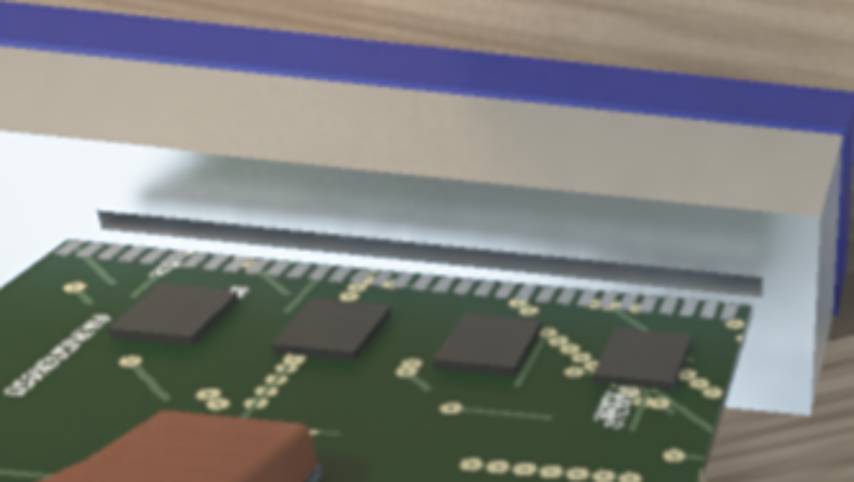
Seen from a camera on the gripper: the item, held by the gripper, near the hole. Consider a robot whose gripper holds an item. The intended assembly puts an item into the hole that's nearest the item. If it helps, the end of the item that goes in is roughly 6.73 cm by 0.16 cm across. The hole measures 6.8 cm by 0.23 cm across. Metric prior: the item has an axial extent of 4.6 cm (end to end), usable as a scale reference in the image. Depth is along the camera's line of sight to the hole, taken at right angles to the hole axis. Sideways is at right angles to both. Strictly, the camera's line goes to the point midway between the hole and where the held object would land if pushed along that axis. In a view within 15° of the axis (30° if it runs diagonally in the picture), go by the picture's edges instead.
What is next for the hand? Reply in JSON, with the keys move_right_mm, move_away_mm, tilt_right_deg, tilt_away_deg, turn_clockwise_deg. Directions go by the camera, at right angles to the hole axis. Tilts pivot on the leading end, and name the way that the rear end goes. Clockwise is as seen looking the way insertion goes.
{"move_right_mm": -0.1, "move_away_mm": -0.1, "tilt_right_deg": 0, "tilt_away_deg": 0, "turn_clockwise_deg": 0}
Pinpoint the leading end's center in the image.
(414, 278)
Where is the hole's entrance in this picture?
(433, 253)
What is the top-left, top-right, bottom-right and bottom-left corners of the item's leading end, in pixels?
(81, 238), (740, 302), (739, 317), (85, 253)
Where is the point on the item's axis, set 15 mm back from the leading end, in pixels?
(360, 345)
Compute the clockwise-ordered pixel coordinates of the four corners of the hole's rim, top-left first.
(101, 209), (757, 276), (757, 297), (106, 231)
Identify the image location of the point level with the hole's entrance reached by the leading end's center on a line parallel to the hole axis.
(434, 255)
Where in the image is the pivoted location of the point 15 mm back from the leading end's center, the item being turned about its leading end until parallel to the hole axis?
(359, 345)
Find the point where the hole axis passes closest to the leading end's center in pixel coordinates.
(414, 277)
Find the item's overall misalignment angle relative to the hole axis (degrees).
0
